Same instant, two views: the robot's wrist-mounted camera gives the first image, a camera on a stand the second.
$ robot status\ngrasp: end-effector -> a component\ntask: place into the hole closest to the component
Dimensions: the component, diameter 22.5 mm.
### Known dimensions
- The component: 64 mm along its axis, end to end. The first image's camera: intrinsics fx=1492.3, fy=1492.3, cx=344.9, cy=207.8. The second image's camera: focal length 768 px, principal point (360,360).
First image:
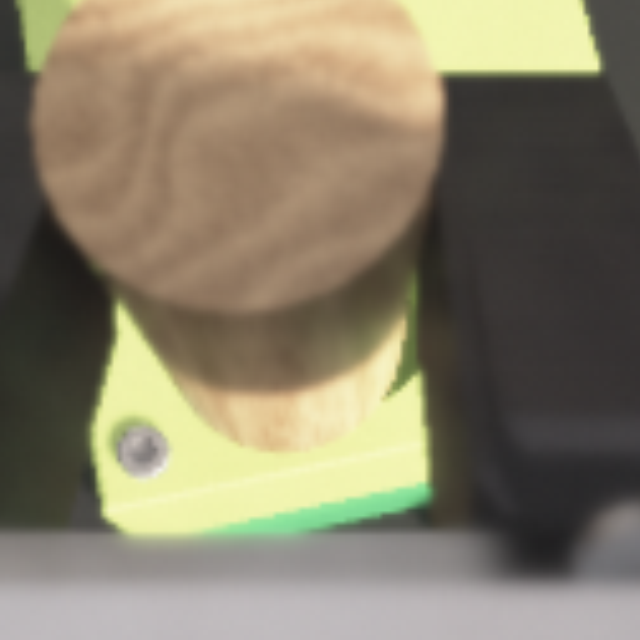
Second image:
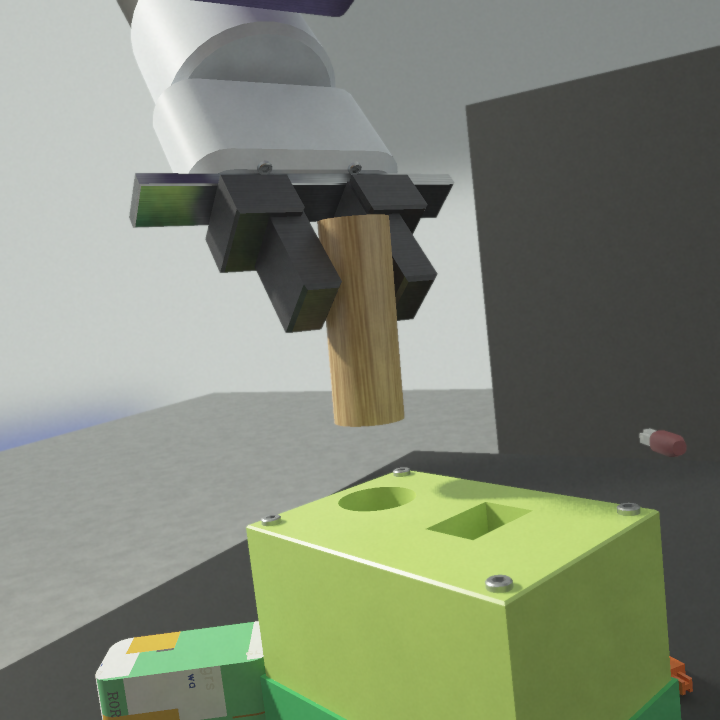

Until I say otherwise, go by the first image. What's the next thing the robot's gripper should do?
Swing the component's tail end 2.1° right, pivoting on its tip. Shift the component 5.2 mm right and 8.1 mm up in the image. Then guide it straight in.
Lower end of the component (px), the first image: (283,336)
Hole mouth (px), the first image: (331,305)
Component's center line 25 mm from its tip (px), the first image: (271,275)
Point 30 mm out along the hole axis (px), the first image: (340,236)
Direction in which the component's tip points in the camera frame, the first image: [0.00, 0.28, 0.96]
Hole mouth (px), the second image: (377,498)
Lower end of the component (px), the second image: (369,419)
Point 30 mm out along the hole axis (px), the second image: (366,403)
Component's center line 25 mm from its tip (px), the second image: (363,342)
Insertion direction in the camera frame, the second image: [0.11, 0.99, 0.11]
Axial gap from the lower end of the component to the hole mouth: 23.1 mm
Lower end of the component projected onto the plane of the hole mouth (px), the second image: (377,489)
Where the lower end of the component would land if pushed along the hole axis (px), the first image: (284,376)
